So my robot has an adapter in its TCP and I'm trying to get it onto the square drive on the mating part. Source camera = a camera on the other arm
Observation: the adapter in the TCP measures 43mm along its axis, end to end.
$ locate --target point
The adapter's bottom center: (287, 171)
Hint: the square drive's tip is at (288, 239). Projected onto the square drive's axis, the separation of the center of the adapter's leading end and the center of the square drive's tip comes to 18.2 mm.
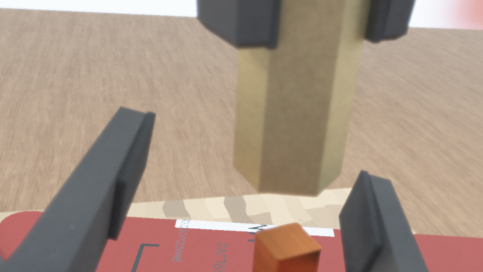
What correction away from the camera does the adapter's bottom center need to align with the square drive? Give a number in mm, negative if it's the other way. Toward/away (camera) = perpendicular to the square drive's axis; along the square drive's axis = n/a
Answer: -1.8

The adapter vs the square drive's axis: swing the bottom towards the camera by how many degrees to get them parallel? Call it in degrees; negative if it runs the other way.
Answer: 1

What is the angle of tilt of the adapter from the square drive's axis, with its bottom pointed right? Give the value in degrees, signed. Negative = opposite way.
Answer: 0

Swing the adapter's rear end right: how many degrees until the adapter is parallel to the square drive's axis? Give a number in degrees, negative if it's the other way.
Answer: 0

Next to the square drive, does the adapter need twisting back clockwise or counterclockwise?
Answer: clockwise

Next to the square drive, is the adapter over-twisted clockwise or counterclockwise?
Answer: counterclockwise
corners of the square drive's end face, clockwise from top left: (254, 231), (297, 221), (322, 248), (277, 260)
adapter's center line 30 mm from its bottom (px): (301, 44)
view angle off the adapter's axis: 62°
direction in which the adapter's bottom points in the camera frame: [-0.11, 0.86, 0.50]
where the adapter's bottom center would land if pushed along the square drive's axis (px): (279, 234)
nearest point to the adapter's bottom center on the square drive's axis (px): (296, 176)
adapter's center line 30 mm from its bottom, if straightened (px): (301, 44)
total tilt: 1°
